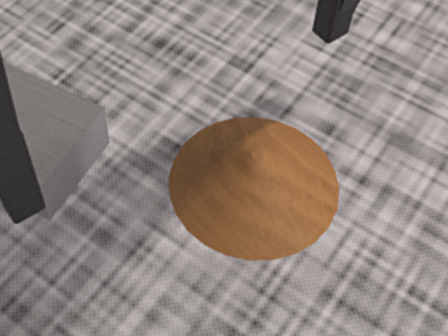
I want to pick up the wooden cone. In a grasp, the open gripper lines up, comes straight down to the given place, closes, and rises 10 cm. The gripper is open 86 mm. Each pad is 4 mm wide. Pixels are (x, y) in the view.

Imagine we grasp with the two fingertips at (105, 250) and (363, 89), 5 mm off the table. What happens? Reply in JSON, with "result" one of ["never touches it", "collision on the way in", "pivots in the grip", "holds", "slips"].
{"result": "slips"}
